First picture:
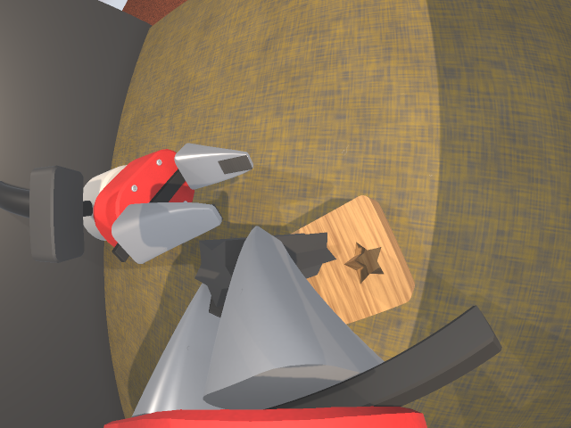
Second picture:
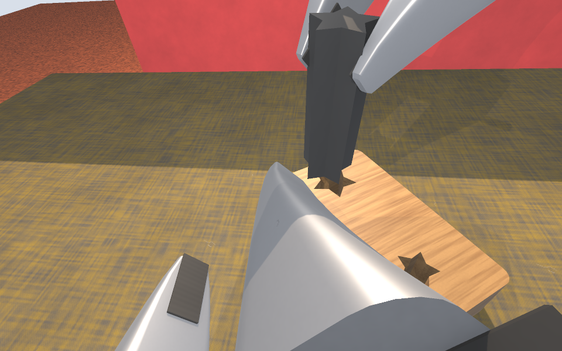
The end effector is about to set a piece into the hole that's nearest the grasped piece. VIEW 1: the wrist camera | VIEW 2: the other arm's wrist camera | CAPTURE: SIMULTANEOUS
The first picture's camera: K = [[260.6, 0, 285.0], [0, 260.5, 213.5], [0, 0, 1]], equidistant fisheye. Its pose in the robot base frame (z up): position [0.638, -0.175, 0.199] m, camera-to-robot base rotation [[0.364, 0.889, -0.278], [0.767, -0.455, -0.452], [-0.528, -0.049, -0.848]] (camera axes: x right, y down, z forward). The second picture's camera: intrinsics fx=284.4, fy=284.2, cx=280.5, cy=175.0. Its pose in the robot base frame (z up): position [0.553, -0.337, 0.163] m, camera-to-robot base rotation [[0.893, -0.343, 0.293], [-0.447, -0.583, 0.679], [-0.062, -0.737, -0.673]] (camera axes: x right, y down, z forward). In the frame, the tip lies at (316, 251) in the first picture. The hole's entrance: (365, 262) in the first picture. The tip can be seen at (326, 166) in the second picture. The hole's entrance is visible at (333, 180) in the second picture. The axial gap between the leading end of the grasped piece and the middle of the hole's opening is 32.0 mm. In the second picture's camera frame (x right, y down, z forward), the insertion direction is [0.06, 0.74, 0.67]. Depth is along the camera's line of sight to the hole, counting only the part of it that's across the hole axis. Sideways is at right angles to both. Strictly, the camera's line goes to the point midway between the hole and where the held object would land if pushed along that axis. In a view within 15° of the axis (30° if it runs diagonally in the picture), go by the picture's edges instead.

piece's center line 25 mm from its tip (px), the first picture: (291, 256)
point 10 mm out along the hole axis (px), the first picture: (361, 264)
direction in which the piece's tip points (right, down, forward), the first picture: [0.60, 0.02, 0.80]
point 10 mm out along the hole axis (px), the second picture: (334, 169)
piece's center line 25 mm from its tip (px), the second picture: (330, 130)
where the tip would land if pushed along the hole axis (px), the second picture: (323, 205)
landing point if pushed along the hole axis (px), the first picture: (335, 248)
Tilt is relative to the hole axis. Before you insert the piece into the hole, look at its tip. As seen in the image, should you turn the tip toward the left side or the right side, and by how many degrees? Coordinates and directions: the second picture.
The right side, 2.6 degrees
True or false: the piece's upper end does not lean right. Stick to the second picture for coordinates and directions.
false
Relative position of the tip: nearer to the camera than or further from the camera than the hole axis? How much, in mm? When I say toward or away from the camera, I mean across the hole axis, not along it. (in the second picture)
23 mm nearer
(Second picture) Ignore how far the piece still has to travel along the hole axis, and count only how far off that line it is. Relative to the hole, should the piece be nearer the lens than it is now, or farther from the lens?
Farther
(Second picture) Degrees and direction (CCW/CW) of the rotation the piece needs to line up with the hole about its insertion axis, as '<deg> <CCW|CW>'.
12.9 CW
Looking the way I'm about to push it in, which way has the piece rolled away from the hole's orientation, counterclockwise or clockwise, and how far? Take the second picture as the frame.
Counterclockwise, 12.9°.
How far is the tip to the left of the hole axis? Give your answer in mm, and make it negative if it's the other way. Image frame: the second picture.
5
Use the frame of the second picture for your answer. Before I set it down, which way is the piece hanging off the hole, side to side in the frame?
Left
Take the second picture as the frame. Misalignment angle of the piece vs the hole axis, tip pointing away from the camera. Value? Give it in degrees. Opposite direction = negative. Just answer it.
4.6
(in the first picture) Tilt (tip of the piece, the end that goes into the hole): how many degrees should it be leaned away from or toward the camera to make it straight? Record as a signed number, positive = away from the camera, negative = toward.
5.3°
